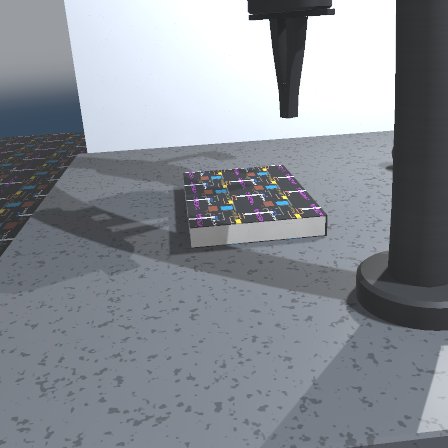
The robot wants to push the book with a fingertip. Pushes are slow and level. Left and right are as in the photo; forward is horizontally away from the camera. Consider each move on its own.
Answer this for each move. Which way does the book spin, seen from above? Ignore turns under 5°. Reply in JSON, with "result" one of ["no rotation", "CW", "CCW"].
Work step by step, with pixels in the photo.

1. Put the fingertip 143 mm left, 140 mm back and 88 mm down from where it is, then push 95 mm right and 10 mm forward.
Center of mass: (244, 199)
Path: (158, 241) to (257, 232)
Looking along the push, its line passes 85 mm right of the center of mass.
Pushing on the right turns it counterclockwise.
Answer: {"result": "CCW"}

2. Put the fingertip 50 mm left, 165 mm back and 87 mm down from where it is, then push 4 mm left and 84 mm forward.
Center of mass: (244, 199)
Path: (255, 245) to (247, 214)
The line of the push goes through the center of mass.
That leaves almost no lever to turn it.
Answer: {"result": "no rotation"}

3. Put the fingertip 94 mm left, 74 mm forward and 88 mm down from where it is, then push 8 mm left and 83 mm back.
Center of mass: (244, 199)
Path: (213, 177) to (205, 197)
Looking along the push, its line passes 50 mm right of the center of mass.
Pushing on the right turns it counterclockwise.
Answer: {"result": "CCW"}

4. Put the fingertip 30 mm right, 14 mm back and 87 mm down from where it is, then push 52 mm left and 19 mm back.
Center of mass: (244, 199)
Path: (316, 191) to (274, 199)
Looking along the push, its line passes 1 mm left of the center of mass.
That leaves almost no lever to turn it.
Answer: {"result": "no rotation"}

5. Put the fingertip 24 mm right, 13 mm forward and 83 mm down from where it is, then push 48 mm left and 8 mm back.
Center of mass: (244, 199)
Path: (307, 181) to (269, 185)
Looking along the push, its line passes 44 mm right of the center of mass.
Pushing on the right turns it counterclockwise.
Answer: {"result": "CCW"}

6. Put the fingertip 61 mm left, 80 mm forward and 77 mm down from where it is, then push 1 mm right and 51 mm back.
Center of mass: (244, 199)
Path: (237, 167) to (239, 177)
Looking along the push, its line passes 2 mm right of the center of mass.
That leaves almost no lever to turn it.
Answer: {"result": "no rotation"}
